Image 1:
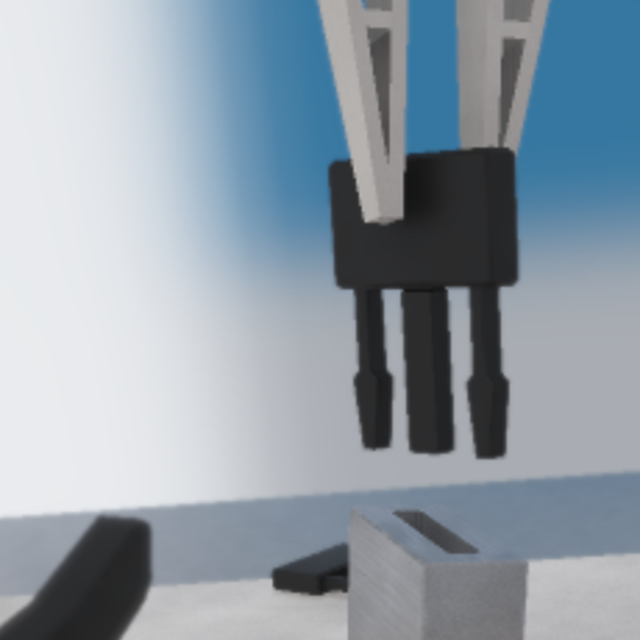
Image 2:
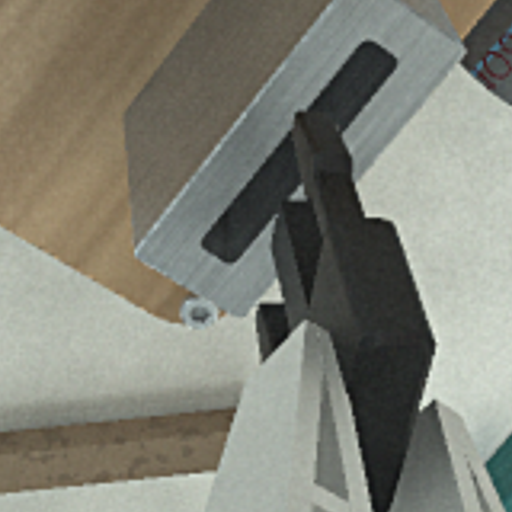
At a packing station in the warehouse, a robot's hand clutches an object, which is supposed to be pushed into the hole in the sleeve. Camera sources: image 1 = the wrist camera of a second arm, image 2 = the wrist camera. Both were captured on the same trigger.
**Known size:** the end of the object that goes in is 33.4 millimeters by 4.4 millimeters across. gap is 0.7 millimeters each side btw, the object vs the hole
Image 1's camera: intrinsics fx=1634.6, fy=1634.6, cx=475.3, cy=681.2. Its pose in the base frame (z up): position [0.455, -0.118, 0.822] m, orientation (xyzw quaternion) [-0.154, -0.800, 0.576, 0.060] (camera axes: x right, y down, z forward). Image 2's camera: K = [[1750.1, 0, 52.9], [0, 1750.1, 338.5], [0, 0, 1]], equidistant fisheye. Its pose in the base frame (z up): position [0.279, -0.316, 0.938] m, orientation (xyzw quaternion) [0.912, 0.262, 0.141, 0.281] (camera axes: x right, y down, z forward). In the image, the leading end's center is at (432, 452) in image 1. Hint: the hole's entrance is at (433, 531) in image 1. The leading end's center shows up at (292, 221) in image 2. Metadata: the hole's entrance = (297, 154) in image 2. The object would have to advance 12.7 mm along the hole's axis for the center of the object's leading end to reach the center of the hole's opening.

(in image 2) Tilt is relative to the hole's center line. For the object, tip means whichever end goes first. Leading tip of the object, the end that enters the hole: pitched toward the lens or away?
Toward the lens

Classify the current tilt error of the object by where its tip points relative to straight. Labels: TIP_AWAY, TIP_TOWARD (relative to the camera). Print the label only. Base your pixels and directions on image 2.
TIP_TOWARD

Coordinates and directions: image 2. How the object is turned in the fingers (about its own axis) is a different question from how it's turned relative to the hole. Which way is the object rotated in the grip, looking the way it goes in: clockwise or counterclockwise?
counterclockwise

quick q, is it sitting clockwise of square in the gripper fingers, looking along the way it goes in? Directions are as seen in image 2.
no

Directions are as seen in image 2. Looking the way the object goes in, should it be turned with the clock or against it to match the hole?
With it

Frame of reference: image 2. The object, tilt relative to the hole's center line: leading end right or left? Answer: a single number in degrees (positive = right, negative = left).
0

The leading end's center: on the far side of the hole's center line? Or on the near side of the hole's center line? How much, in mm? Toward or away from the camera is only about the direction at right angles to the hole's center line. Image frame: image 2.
2 mm to the far side
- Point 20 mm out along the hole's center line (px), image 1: (438, 412)
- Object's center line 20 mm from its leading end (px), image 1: (426, 331)
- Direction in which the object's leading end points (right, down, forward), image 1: [0.04, 0.96, 0.27]
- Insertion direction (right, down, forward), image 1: [-0.04, 0.96, 0.29]
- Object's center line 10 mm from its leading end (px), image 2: (305, 269)
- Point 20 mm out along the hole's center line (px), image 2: (319, 231)
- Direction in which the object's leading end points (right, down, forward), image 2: [-0.03, -0.60, 0.80]
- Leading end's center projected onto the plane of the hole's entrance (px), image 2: (280, 173)
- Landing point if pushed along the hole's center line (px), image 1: (429, 526)

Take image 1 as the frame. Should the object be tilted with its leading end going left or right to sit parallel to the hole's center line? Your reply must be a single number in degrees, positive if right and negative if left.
-5
